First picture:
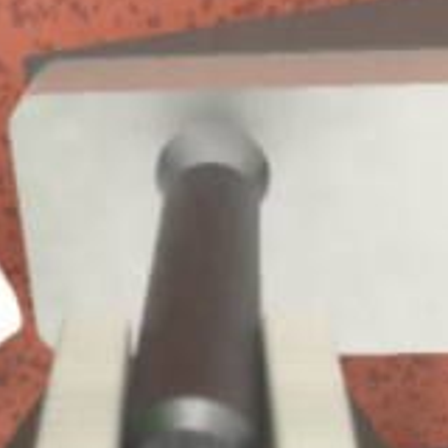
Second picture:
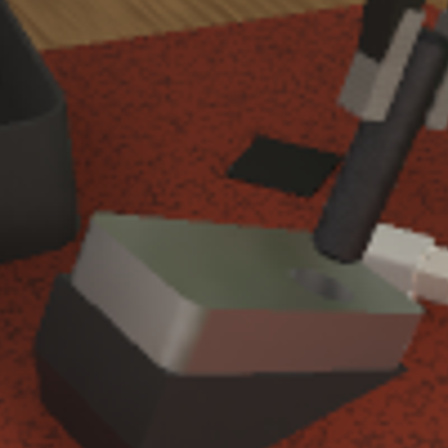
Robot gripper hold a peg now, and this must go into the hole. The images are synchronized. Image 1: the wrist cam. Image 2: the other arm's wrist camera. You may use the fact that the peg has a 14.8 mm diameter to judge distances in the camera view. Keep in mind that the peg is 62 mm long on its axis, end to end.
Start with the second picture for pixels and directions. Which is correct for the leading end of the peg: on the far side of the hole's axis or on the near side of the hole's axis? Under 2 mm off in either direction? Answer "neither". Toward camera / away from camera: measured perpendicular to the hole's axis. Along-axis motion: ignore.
neither
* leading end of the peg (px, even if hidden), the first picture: (211, 201)
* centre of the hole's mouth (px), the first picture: (212, 177)
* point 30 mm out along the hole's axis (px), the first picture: (204, 267)
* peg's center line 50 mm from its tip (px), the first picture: (195, 398)
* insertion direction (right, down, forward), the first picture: [0.05, -0.47, 0.88]
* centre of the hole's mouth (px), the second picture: (321, 284)
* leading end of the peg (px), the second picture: (333, 254)
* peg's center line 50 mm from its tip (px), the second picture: (410, 77)
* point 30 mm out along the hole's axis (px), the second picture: (366, 183)
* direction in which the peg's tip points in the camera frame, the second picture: [-0.36, 0.85, 0.38]
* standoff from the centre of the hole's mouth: 0.0089 m
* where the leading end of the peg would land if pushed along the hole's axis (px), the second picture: (321, 284)
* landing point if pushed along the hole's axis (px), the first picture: (213, 178)
